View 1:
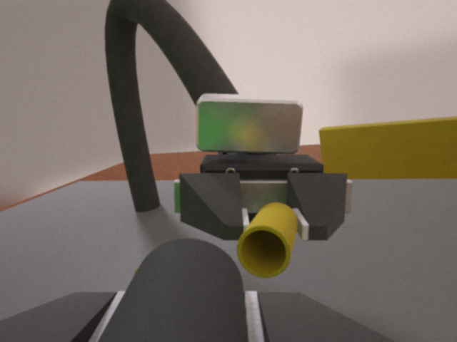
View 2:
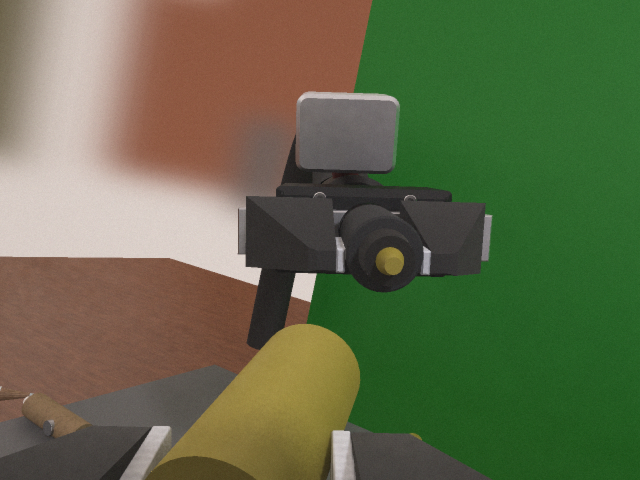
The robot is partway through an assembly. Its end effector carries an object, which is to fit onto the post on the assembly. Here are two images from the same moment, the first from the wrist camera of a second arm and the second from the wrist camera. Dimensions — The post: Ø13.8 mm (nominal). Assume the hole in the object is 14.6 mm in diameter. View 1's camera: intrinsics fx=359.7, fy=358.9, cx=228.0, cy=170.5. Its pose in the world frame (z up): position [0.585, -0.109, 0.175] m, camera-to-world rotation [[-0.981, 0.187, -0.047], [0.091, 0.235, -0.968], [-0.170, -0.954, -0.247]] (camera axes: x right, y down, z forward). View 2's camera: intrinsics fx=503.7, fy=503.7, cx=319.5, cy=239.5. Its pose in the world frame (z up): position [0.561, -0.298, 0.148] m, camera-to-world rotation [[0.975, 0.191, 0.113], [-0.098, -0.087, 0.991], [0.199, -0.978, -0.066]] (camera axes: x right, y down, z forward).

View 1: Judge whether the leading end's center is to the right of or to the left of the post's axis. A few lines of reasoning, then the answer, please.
Leading end at (263, 252), post at (196, 255)
Gap along the axis ≈ 31.9 mm
Pushed straight on, it lands at (276, 306)
Its miss has a component of 77.4 px right
Scale that way ≈ 4.33 px/mm
Offset = 77.4 / 4.33 = 17.9 mm
Answer: Right

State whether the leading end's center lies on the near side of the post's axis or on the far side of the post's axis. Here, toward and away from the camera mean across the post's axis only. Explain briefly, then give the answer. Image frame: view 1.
View 1: leading end at (263, 252), post at (196, 255)
View 2: leading end at (309, 372), post at (393, 266)
Let g be the gap along the axis, d the offset away from view 1's camera, and s the offset to the right in view 1
s ≈ 17.9 mm
In view 1 it looks 5.3 mm out along the axis: 0.41 g - 0.88 d + 0.24 s = 5.3
In view 2 it looks 5.8 mm out along the axis: 0.24 g + 0.72 d - 0.65 s = 5.8
Solving: g = 31.7 mm, d = 13.6 mm
Answer: Far side

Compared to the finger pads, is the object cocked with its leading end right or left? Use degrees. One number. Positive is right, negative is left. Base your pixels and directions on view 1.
-14
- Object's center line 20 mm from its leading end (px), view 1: (271, 234)
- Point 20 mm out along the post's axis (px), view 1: (202, 226)
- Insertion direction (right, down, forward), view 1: [0.00, 0.18, -0.98]
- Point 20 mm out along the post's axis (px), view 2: (409, 286)
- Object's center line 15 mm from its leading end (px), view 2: (281, 418)
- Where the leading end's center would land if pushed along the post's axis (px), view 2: (311, 317)
